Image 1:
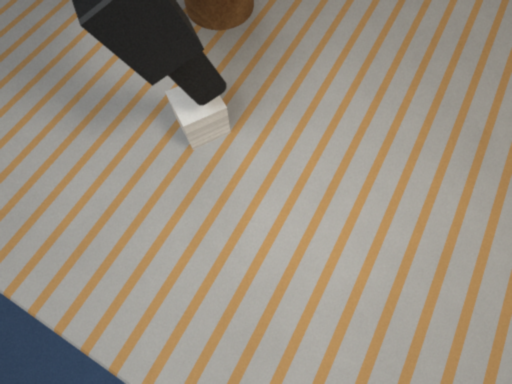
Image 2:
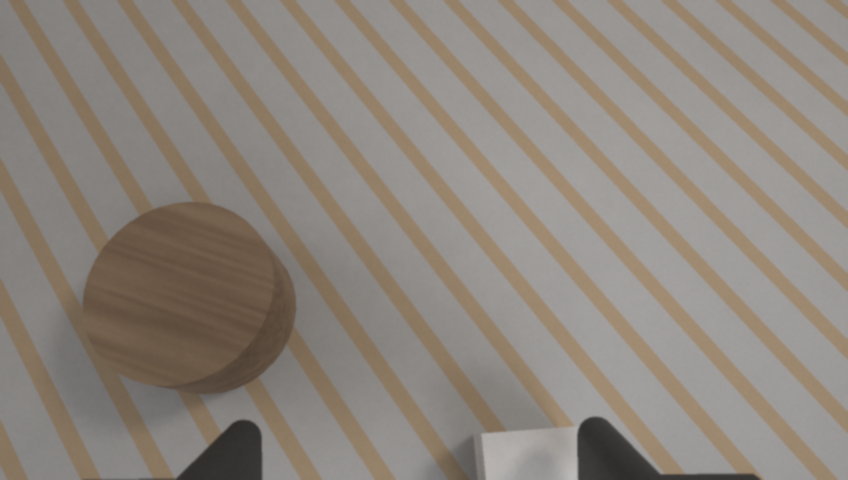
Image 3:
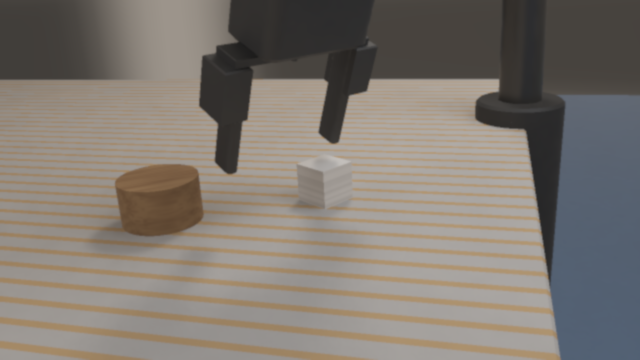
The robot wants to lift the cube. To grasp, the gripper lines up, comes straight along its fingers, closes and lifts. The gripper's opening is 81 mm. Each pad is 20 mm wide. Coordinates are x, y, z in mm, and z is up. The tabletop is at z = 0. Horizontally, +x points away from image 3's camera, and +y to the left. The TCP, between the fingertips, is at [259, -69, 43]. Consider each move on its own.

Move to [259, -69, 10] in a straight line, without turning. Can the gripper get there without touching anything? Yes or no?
No

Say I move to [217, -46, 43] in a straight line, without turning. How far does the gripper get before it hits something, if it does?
All the way

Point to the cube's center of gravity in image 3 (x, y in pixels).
[324, 180]

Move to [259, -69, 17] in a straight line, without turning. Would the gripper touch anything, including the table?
Yes

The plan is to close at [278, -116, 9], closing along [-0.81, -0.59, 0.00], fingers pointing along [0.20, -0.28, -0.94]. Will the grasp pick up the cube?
Yes

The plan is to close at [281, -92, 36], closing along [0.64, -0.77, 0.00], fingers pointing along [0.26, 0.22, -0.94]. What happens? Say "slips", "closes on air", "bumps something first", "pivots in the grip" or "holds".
closes on air

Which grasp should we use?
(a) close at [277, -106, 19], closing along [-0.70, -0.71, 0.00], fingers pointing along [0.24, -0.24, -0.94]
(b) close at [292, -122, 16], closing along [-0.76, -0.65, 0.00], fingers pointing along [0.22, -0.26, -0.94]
(a)

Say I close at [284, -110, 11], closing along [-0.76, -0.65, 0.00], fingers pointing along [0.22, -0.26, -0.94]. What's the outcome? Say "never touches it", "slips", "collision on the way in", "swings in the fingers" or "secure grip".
secure grip

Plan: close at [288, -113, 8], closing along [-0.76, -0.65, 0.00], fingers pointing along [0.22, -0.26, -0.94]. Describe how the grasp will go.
It's held firmly, and lifts cleanly.

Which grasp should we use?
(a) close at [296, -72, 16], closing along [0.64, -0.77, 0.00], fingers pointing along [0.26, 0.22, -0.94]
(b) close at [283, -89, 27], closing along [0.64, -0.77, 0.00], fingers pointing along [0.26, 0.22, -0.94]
(b)

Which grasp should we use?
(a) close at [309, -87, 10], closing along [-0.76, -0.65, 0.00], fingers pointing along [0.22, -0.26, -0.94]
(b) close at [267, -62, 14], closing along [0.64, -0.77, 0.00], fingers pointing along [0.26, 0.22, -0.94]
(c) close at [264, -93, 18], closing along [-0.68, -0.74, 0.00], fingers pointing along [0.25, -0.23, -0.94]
(c)
